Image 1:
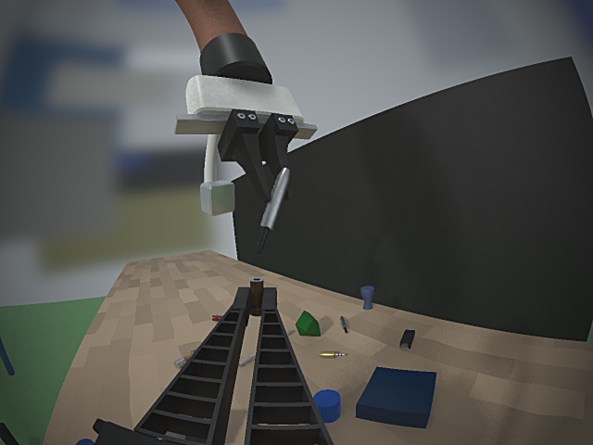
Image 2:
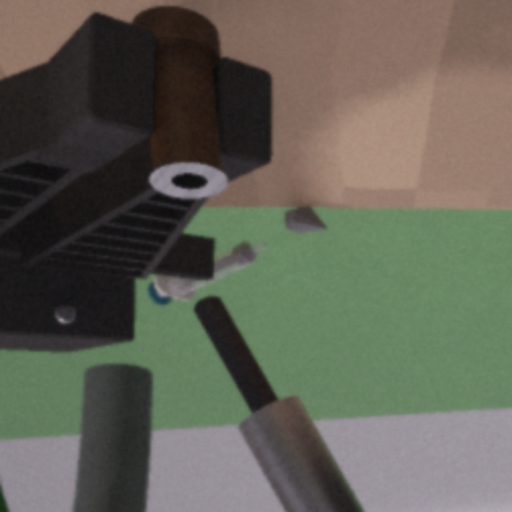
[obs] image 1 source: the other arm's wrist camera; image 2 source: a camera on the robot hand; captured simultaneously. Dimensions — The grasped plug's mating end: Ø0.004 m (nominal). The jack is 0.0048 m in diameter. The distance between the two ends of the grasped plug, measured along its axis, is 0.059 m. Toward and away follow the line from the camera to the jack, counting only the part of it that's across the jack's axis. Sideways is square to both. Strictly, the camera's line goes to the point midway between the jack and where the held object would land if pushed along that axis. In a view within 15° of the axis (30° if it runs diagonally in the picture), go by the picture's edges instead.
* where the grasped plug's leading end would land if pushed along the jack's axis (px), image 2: [194, 187]
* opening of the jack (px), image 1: [256, 279]
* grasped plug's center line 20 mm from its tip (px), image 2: [276, 424]
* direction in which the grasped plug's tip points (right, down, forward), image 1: [-0.31, 0.94, -0.16]
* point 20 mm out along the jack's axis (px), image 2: [202, 315]
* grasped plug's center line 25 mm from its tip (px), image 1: [270, 216]
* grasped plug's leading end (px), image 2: [205, 300]
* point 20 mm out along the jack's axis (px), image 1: [255, 249]
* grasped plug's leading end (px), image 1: [257, 254]
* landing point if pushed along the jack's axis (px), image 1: [258, 280]
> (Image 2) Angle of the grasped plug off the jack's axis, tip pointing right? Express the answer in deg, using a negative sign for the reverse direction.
-22
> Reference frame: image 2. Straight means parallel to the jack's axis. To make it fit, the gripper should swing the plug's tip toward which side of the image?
Right
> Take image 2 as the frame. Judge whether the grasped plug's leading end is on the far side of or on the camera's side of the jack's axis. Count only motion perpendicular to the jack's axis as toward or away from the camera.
far side
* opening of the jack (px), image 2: [189, 181]
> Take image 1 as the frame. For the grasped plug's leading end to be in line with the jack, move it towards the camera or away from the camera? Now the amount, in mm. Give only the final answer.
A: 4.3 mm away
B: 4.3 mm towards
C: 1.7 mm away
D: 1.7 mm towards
C
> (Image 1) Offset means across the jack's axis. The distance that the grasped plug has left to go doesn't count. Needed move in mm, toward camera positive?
-1.7 mm
